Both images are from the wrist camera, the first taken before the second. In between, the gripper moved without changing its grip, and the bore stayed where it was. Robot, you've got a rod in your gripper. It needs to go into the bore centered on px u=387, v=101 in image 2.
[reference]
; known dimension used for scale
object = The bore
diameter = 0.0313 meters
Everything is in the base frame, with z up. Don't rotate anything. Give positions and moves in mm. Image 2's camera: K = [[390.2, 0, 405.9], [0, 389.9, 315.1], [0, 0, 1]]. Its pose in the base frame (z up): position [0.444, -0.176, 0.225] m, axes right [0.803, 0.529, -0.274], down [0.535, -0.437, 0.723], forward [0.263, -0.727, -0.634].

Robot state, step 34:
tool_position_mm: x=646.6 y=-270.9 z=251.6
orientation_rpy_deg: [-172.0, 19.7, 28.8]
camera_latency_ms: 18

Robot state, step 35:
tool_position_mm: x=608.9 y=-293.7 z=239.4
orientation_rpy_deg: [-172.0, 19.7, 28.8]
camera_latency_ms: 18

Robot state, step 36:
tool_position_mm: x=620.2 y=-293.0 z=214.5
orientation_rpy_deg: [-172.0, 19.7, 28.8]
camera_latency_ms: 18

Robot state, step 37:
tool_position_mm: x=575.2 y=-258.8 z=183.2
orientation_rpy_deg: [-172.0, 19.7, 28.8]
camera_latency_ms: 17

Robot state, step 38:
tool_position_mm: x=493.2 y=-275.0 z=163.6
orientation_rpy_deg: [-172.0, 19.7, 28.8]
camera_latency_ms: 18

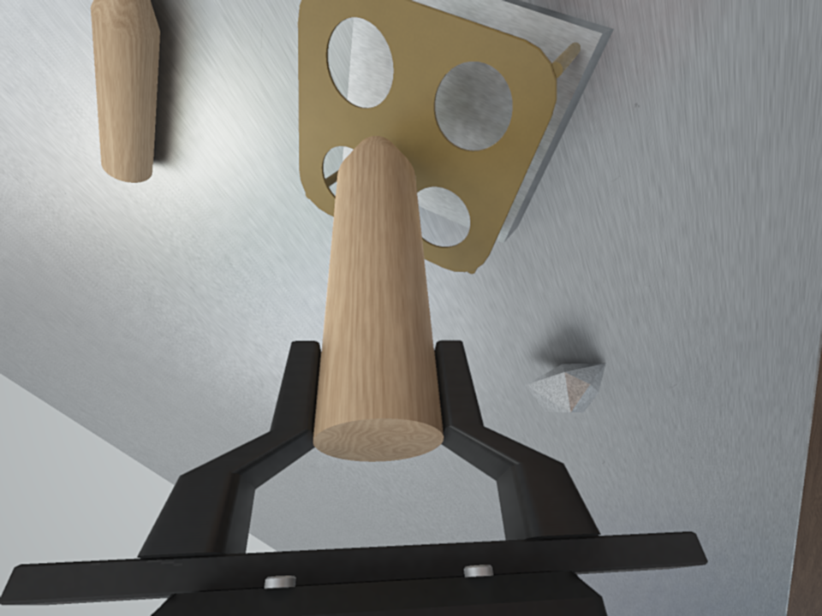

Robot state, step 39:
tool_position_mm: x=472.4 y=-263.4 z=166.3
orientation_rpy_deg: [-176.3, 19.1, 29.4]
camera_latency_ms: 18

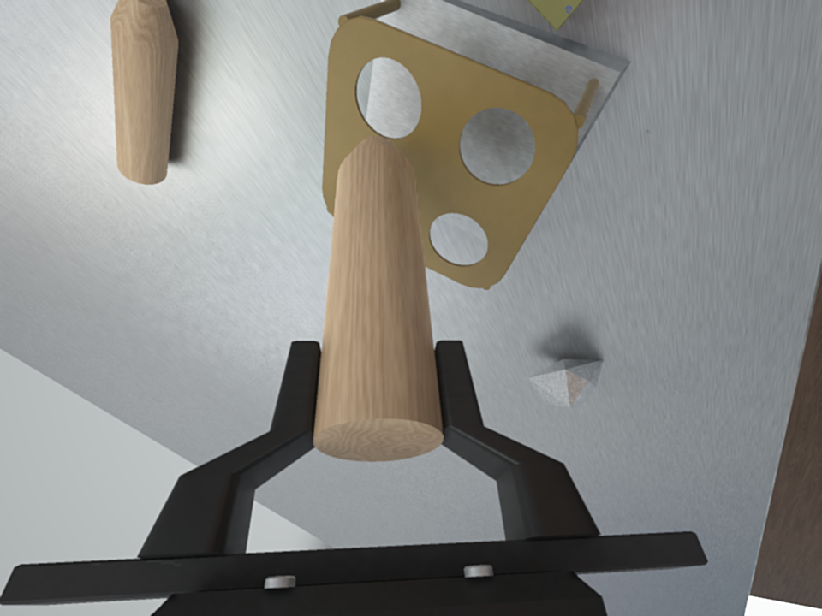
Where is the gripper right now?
x=472.4 y=-263.4 z=166.3
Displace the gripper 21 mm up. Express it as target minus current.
x=0.0 y=0.0 z=21.0
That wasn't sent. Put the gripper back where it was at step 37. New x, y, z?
x=575.2 y=-258.8 z=183.2
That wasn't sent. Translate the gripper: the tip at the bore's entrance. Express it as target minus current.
x=-8.7 y=13.7 z=-15.9
